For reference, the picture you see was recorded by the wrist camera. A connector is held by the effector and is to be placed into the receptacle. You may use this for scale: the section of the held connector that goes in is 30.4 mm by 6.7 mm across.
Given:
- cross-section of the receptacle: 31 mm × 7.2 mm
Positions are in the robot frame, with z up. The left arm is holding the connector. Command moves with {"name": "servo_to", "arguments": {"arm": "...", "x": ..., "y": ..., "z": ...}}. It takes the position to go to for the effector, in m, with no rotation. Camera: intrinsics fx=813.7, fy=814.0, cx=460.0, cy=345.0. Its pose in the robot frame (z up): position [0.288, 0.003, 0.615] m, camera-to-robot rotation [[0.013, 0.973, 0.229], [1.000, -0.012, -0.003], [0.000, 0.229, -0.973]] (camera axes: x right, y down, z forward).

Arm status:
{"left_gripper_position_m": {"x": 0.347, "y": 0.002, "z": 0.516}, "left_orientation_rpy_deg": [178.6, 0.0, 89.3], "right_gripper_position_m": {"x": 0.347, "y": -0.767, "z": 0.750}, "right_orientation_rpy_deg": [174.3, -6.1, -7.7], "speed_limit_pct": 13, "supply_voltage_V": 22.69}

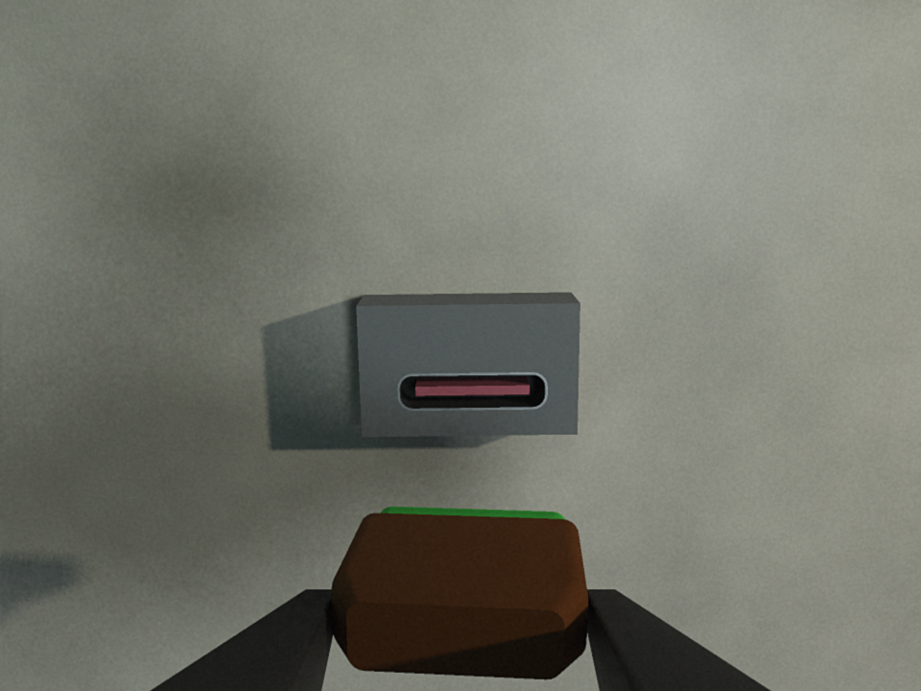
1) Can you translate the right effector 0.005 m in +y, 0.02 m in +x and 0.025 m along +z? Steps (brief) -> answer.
Now at {"x": 0.347, "y": -0.767, "z": 0.750}
Move by {"x": 0.020, "y": 0.005, "z": 0.025}
x: 0.347 + 0.020 = 0.367
y: -0.767 + 0.005 = -0.762
z: 0.750 + 0.025 = 0.775
=> {"name": "servo_to", "arguments": {"arm": "right", "x": 0.367, "y": -0.762, "z": 0.775}}
